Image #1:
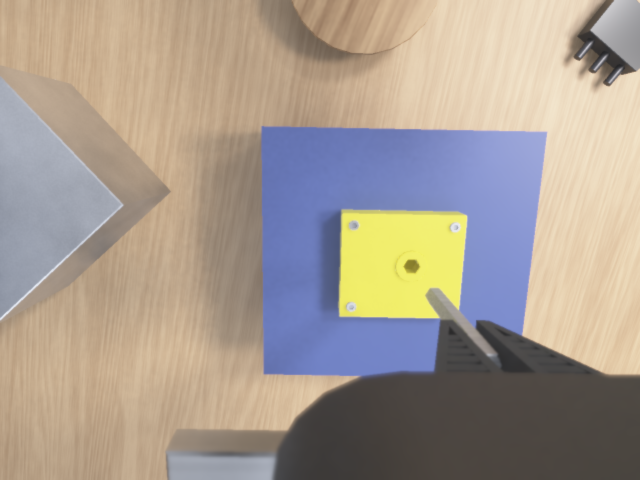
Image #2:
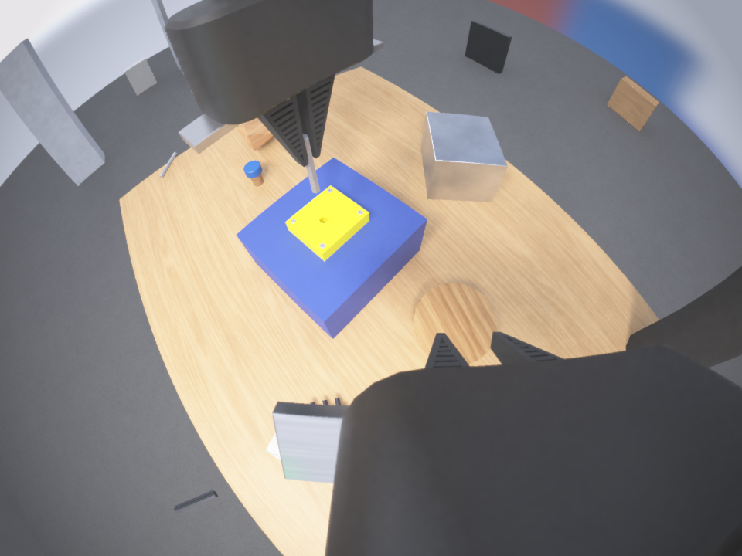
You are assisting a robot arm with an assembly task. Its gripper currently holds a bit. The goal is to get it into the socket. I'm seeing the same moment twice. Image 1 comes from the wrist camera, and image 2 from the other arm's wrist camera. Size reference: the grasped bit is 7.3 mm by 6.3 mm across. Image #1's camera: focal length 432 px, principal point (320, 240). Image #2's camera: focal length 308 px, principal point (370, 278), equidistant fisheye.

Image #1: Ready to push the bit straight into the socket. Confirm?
Yes. It's lined up and straight, so push it straight in.
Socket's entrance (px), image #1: (411, 266)
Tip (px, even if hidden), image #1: (433, 295)
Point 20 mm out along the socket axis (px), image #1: (421, 279)
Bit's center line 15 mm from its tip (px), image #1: (444, 308)
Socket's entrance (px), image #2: (323, 219)
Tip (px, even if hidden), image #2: (316, 190)
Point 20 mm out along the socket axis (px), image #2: (320, 206)
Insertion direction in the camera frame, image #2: [0.01, 0.42, 0.91]
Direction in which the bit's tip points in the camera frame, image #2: [0.02, 0.41, 0.91]
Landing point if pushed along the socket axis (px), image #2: (323, 219)
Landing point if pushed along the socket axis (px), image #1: (412, 267)
